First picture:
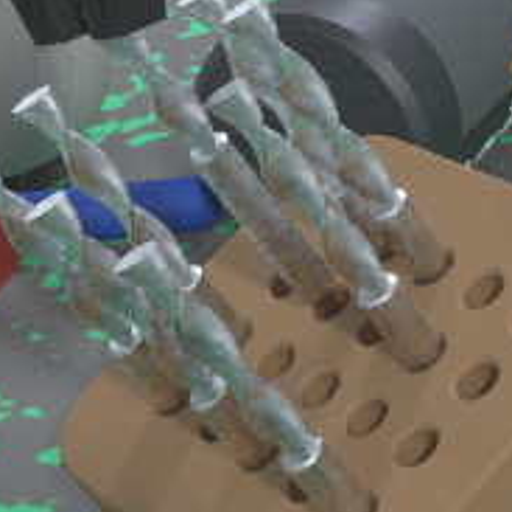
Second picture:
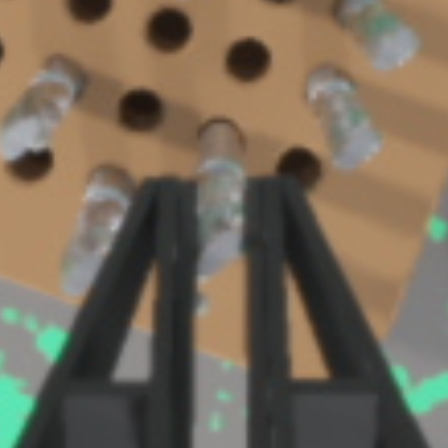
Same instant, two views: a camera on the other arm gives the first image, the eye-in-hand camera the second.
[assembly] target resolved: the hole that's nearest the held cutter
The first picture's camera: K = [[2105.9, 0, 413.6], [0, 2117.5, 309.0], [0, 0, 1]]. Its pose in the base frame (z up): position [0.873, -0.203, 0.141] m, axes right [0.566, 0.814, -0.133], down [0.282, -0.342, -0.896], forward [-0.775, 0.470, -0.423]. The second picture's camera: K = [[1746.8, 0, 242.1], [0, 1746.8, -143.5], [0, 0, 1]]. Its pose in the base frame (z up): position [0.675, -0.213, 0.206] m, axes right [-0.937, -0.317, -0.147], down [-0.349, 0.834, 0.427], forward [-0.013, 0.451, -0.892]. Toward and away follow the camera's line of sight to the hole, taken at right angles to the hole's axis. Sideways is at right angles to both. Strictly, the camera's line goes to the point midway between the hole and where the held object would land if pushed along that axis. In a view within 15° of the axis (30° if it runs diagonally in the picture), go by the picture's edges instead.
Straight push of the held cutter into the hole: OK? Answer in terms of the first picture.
Yes. It's lined up and straight, so push it straight in.
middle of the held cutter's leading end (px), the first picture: (319, 289)
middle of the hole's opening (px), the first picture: (329, 302)
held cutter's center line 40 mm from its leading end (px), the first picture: (137, 58)
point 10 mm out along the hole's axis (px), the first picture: (287, 249)
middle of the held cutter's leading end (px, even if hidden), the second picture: (219, 143)
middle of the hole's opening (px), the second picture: (219, 140)
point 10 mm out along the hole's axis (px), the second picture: (219, 154)
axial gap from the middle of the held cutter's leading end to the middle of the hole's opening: 2.5 mm
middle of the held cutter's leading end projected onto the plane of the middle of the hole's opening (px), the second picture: (219, 140)
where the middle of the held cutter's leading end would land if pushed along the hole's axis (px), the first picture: (329, 302)
